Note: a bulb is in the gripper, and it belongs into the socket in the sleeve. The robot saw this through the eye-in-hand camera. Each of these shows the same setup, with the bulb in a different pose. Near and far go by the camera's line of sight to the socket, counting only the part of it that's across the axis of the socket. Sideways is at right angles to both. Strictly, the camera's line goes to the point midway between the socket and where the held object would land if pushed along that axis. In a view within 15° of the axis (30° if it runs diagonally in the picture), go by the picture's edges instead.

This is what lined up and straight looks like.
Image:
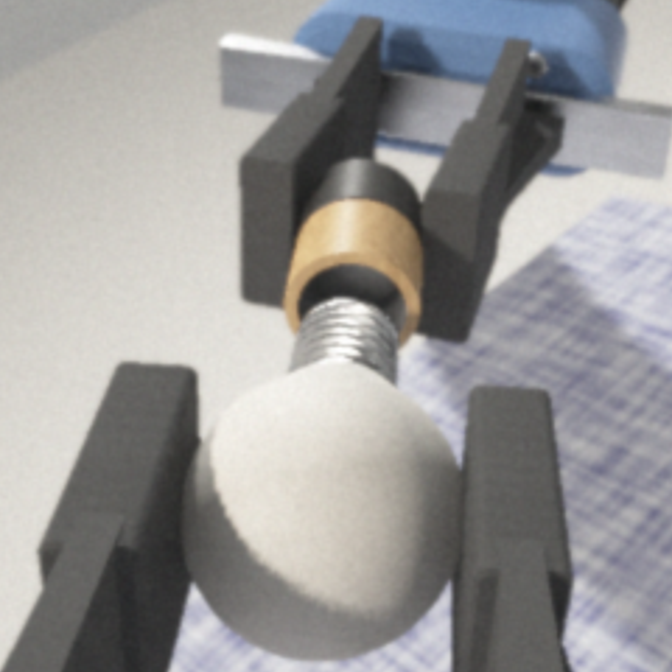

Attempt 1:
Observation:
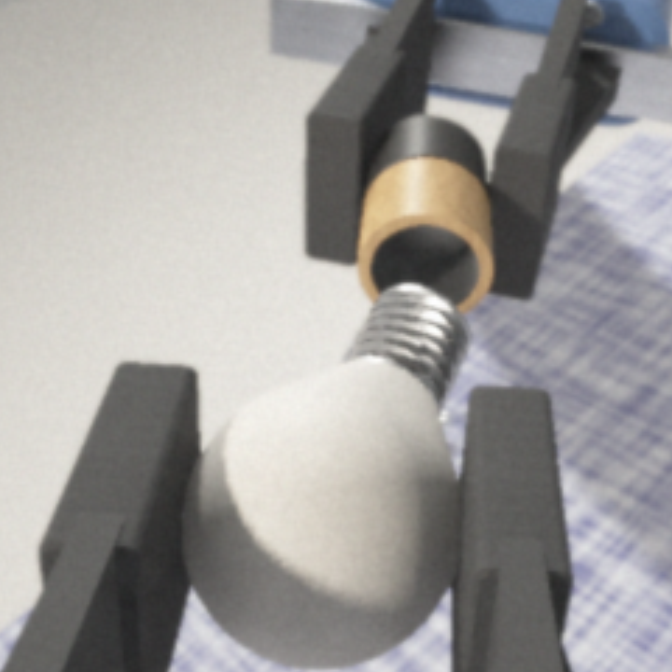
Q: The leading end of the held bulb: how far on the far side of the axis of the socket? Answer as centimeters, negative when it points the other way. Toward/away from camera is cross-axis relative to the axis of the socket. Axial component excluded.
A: 0.00
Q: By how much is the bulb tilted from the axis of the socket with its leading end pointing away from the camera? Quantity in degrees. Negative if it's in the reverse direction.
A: -8.1
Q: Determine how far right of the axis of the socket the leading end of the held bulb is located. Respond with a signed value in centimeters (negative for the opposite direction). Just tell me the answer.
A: 0.00
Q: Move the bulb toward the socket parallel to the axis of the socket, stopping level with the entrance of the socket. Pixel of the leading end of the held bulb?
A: [424, 270]

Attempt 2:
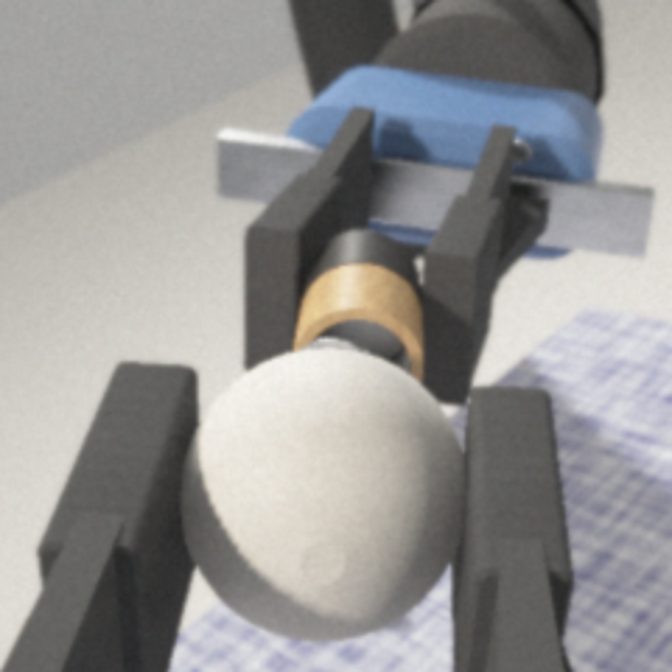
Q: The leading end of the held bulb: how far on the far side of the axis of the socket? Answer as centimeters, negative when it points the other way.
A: -0.19
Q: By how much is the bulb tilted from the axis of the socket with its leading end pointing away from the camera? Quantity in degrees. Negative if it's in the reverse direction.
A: 9.5
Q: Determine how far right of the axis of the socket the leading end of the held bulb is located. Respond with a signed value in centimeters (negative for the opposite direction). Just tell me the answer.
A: -0.33
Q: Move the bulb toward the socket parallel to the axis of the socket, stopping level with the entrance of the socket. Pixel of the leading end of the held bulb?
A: [335, 353]

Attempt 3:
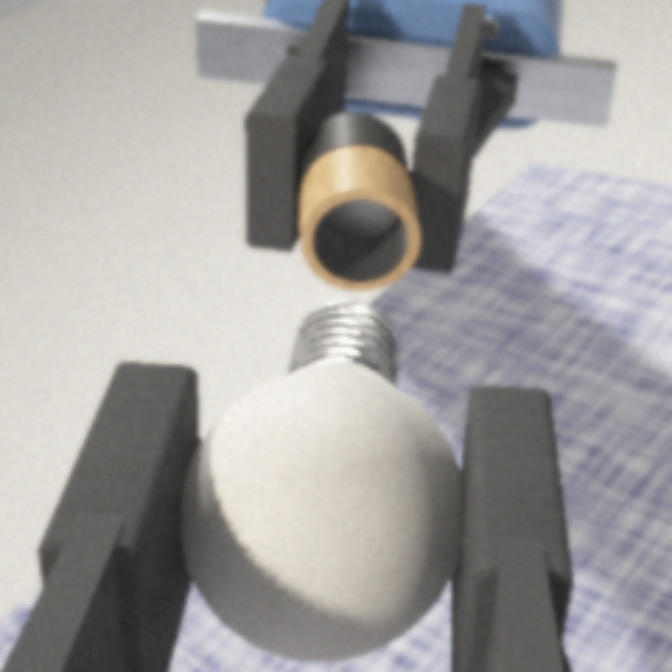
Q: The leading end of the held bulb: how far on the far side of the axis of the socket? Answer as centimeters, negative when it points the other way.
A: -0.26
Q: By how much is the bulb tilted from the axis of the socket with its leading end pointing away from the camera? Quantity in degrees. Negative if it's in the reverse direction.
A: 0.7
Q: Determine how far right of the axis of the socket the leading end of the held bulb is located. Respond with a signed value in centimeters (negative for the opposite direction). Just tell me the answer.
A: -0.26
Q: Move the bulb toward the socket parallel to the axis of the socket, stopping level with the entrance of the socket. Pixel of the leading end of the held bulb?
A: [343, 227]

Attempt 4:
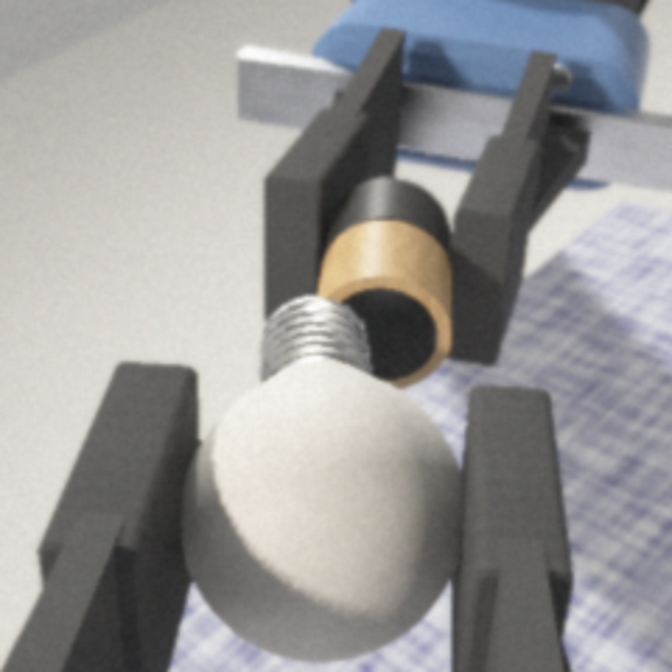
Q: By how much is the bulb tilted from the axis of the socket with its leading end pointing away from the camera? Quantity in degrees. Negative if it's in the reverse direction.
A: -0.1
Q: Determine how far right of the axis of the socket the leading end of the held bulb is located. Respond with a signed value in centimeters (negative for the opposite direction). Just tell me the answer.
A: -0.88
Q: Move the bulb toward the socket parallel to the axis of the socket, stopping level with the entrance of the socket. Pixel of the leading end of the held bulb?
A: [315, 328]

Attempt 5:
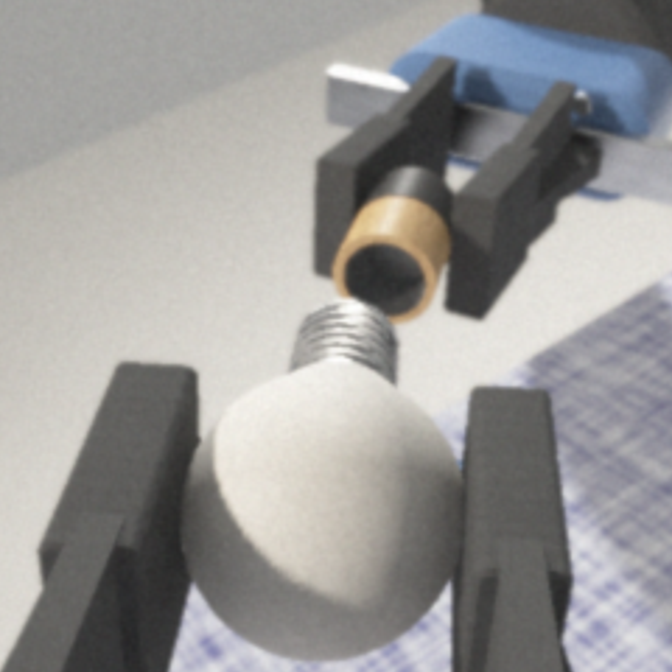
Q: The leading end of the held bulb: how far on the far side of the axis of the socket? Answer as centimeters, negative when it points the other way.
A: -1.86
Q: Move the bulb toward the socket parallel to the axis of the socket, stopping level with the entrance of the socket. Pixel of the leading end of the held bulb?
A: [415, 191]

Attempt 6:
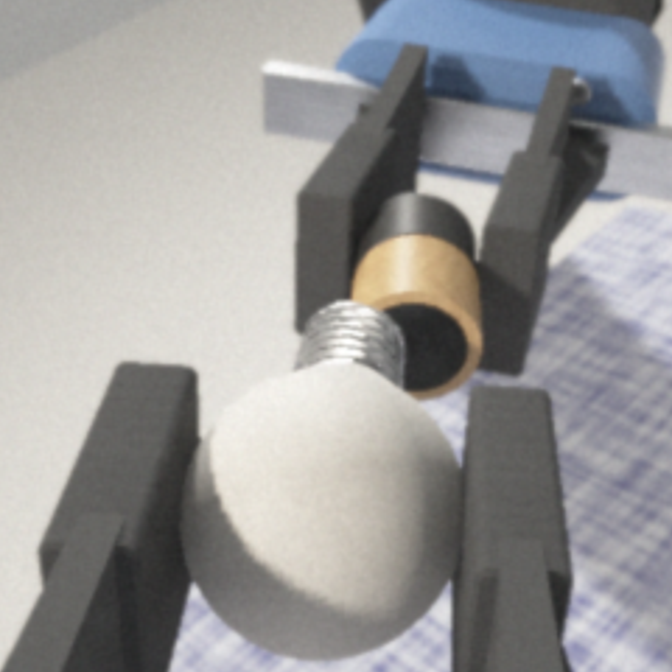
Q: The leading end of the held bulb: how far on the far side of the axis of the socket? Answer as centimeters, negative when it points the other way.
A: -0.33
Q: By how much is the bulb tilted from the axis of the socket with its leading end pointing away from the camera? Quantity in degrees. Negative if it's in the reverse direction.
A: 1.0
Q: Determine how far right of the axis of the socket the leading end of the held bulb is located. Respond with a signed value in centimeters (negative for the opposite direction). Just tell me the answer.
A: -0.82
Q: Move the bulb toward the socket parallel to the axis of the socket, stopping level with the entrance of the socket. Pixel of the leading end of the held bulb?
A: [355, 323]

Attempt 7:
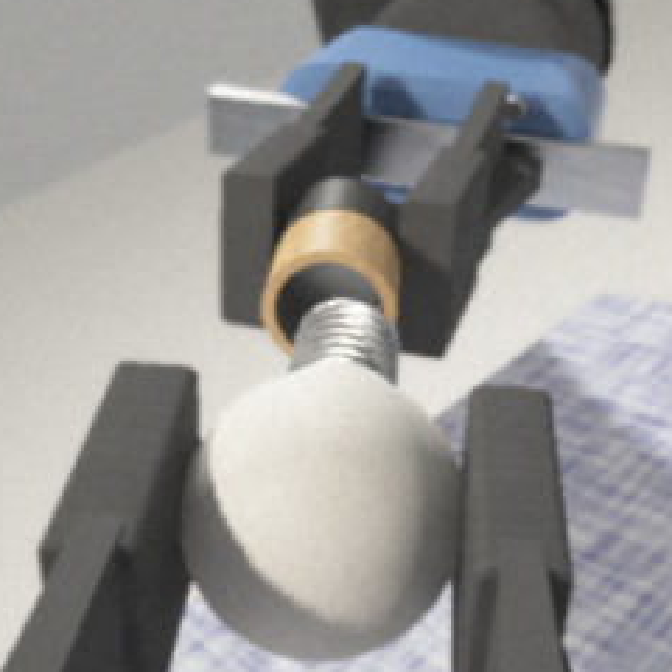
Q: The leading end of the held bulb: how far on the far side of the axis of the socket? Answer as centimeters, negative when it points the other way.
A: -0.07
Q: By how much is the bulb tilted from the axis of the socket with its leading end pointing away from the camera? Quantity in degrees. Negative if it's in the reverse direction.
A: -6.5
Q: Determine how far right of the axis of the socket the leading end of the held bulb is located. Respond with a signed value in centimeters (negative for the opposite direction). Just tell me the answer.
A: 0.32
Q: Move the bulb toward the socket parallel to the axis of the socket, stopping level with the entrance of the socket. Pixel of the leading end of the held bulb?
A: [352, 311]
